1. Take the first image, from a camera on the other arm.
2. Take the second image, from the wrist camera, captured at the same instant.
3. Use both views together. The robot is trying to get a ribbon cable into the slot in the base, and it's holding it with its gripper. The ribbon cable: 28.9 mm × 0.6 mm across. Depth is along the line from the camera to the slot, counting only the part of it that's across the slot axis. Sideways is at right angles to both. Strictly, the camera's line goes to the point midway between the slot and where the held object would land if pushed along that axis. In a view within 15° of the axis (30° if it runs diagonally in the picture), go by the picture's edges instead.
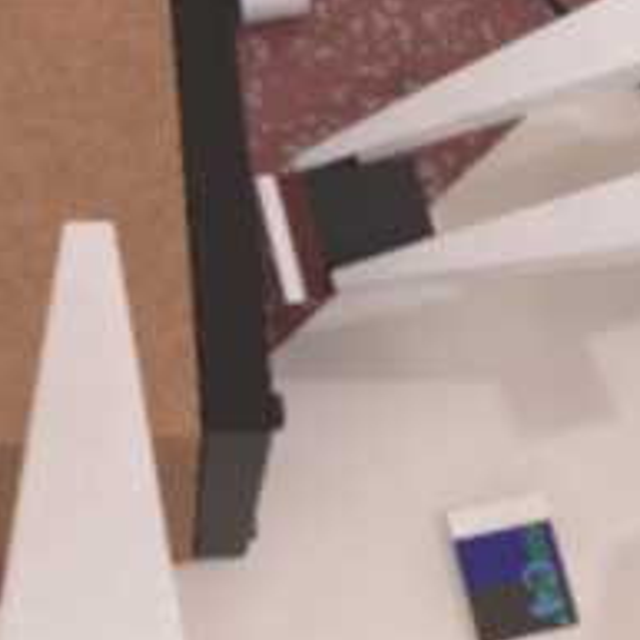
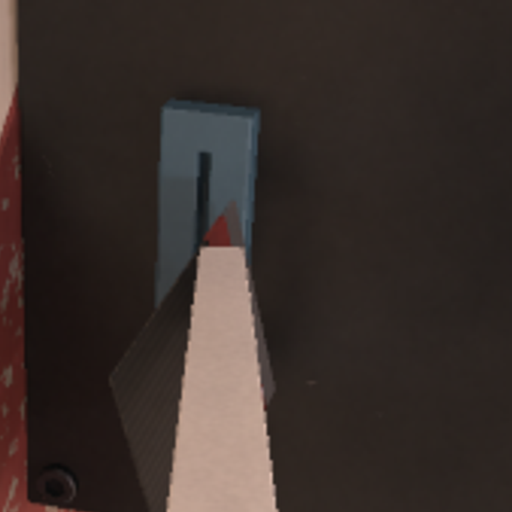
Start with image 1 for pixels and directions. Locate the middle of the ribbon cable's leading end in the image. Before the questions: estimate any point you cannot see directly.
(271, 239)

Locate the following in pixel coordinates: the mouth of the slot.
(258, 269)

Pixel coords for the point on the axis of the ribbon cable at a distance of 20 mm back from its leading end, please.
(357, 226)

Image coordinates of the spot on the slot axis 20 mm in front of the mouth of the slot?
(347, 266)

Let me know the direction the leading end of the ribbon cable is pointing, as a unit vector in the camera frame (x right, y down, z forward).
[-0.98, 0.19, -0.12]

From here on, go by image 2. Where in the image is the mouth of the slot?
(198, 263)

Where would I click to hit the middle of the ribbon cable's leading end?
(253, 299)

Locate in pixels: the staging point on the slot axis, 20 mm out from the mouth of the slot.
(158, 323)

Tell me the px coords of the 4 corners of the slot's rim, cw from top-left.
(198, 152), (210, 154), (199, 366), (188, 364)

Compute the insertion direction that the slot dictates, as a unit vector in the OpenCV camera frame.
[0.22, -0.42, 0.88]

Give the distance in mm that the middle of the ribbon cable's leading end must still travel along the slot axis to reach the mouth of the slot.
2.5 mm

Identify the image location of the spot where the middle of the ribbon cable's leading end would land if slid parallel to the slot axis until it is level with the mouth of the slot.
(257, 292)

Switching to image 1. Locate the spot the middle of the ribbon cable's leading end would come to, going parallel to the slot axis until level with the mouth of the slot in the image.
(259, 239)

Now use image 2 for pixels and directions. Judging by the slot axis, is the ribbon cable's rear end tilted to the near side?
no

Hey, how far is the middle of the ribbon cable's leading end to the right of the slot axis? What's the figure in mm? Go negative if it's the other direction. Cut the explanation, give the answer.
8.6

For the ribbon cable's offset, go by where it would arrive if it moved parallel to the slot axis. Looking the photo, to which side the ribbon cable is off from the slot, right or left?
Right

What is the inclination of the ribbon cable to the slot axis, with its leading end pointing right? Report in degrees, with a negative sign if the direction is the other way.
1

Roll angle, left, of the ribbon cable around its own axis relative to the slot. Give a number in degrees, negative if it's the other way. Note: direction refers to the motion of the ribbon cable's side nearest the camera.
12

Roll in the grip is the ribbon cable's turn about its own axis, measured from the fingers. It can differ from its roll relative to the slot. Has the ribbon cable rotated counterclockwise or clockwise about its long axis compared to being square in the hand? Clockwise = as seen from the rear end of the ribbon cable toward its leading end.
counterclockwise
